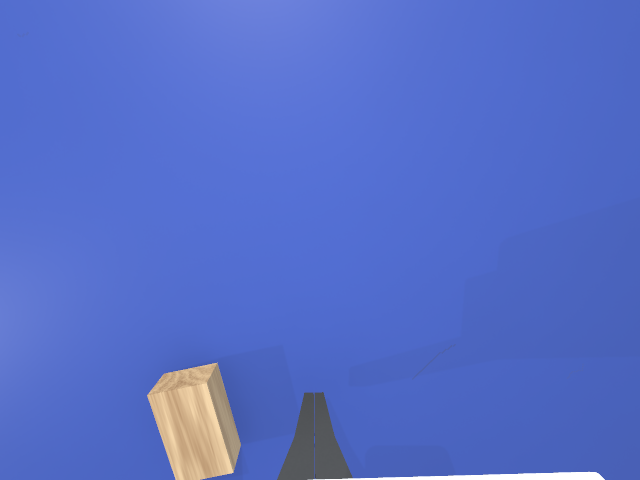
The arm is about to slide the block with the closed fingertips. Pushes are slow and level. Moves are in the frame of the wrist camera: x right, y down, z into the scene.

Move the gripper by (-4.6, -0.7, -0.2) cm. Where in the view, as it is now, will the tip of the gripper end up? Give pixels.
(192, 386)

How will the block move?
It slides, and turns counterclockwise by about 30° (seen from above).

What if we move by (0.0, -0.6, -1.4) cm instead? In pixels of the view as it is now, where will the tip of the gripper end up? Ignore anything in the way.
(312, 404)

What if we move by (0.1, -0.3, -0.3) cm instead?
(315, 397)
